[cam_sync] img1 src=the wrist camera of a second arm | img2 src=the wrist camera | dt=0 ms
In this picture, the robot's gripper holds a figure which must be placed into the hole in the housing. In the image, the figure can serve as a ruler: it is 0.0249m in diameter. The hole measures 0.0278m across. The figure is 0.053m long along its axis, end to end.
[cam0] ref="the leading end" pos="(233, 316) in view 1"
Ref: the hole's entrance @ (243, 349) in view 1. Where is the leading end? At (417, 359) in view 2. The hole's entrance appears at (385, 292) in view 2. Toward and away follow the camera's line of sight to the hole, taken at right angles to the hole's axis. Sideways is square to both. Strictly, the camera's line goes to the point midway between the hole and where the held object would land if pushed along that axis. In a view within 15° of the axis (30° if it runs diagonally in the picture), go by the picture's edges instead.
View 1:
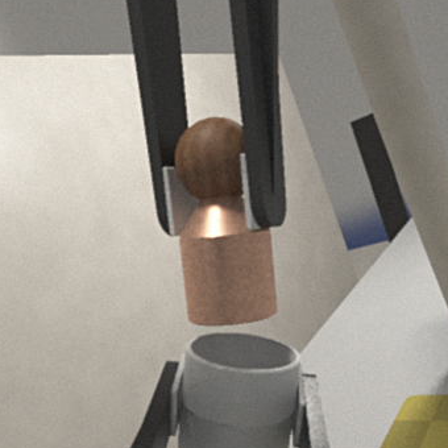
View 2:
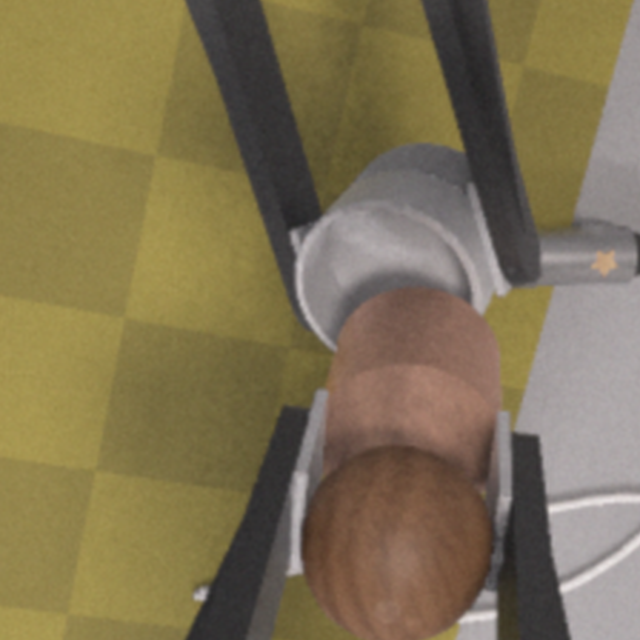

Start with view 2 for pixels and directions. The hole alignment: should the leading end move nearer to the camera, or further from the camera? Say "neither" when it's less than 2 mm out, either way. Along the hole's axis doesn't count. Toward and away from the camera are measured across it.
nearer
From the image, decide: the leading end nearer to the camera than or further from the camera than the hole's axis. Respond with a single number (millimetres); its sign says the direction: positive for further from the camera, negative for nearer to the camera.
3.4
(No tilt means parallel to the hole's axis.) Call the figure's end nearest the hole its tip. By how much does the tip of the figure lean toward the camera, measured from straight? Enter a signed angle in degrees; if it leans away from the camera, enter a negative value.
-6.2°
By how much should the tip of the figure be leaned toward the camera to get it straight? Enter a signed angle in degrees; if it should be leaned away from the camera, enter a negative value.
6.2°
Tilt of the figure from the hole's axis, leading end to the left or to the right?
left
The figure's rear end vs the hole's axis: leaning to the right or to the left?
right
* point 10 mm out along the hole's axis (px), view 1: (247, 312)
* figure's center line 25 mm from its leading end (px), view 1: (224, 225)
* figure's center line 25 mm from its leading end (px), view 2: (406, 456)
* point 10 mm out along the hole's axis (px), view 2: (365, 322)
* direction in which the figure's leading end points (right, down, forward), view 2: [0.06, -0.43, 0.90]
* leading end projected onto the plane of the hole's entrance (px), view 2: (428, 339)
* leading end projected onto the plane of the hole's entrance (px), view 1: (230, 337)
